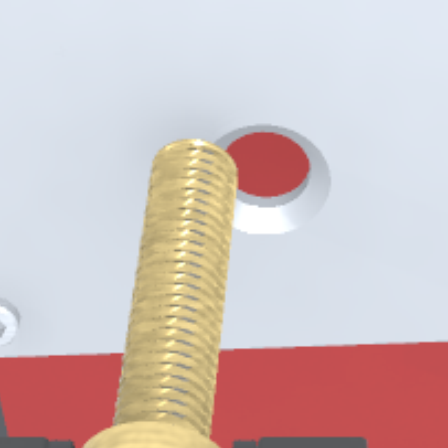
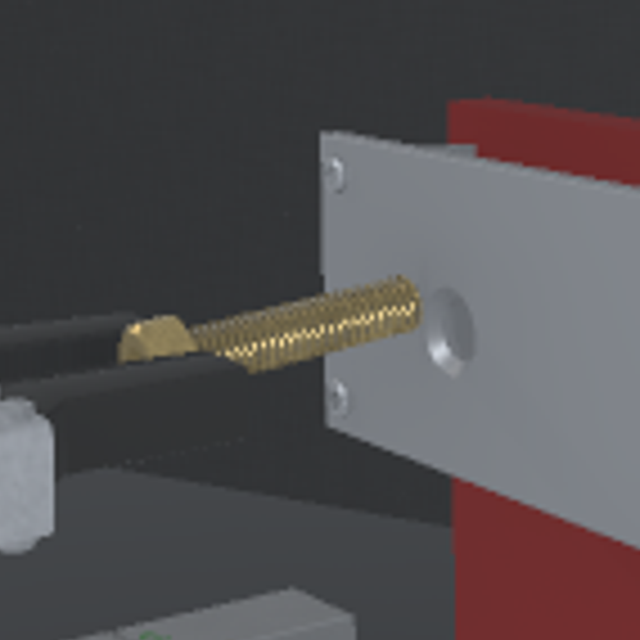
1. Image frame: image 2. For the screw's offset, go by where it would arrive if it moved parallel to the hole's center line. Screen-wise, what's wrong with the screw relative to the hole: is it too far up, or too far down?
It's too far up on the screen.
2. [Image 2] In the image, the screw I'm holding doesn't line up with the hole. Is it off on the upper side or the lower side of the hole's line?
upper
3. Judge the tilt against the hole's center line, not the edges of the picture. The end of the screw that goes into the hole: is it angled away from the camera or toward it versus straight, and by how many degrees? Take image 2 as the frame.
Toward the camera, 4°
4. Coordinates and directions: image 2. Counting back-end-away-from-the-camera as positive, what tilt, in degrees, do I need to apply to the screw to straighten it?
-4 degrees
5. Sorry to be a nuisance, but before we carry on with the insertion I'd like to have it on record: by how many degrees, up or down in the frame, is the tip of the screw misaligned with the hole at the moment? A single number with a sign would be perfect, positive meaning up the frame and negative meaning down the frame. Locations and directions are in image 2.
+5°
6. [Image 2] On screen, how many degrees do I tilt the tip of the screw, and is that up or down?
5°, down
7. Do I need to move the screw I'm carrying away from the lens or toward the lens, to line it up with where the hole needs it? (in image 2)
I need to move it toward the lens.
